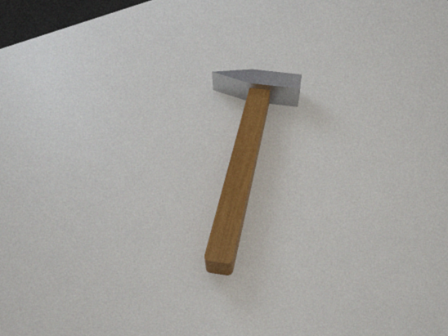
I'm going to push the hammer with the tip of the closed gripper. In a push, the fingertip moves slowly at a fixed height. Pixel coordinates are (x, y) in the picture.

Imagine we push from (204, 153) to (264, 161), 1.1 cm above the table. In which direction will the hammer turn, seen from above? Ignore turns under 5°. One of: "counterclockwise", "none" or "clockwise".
counterclockwise
